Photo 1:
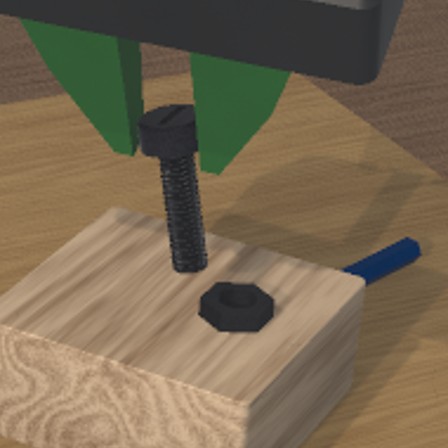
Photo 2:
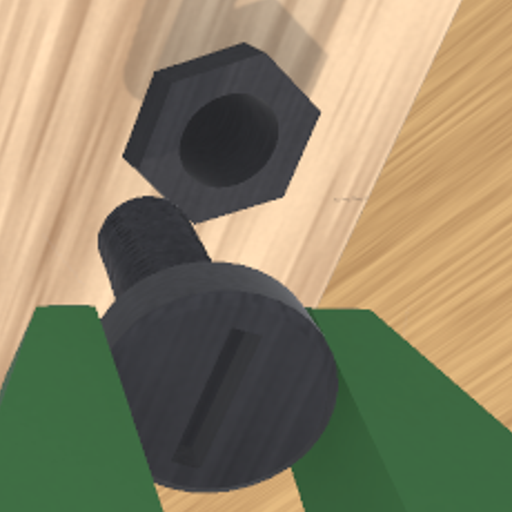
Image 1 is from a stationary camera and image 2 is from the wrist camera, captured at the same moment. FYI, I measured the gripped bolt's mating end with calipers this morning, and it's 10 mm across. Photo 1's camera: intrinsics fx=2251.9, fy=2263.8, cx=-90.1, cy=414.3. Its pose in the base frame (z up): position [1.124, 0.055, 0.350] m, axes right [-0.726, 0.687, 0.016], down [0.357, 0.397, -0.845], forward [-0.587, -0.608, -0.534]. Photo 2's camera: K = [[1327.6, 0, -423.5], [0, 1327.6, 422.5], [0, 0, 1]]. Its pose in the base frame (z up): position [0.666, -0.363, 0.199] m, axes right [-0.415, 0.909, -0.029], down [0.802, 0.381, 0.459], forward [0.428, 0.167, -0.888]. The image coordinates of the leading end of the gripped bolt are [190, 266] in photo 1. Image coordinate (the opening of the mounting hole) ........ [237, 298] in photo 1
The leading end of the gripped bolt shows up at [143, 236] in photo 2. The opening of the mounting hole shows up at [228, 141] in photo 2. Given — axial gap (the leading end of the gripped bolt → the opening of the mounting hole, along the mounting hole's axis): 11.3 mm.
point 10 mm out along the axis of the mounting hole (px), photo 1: [240, 267]
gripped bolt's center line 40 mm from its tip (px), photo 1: [173, 131]
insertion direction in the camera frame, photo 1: [-0.02, 0.85, 0.53]
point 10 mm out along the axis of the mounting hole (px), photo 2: [265, 165]
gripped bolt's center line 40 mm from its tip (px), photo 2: [206, 378]
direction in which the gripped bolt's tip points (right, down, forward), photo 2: [0.23, -0.43, 0.87]
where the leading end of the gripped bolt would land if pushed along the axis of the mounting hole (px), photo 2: [111, 205]
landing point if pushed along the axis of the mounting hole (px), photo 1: [187, 302]

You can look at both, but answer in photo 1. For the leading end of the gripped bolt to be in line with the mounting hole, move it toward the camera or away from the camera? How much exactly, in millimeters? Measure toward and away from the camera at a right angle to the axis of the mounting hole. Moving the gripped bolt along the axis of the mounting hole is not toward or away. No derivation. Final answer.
away, 5 mm

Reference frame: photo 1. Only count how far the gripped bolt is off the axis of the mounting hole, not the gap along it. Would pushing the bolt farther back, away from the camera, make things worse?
No

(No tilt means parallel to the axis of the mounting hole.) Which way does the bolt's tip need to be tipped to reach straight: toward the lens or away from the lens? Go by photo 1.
Away from the lens, by 3°.

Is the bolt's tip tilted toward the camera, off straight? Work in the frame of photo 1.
Yes.

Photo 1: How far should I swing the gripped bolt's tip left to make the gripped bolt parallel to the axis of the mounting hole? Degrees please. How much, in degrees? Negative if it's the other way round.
11

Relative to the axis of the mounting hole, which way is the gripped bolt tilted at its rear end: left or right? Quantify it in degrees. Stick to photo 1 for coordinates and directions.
left, 11 degrees

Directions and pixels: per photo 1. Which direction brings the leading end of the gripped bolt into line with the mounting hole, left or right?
right

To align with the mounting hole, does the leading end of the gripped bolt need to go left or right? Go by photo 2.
right

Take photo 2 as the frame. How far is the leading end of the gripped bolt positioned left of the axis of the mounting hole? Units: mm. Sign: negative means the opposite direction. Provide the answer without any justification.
12

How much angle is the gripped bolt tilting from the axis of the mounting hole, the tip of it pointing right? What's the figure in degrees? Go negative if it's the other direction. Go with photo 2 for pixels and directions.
12

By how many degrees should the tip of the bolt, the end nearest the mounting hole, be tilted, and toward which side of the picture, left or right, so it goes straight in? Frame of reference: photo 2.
12° to the left
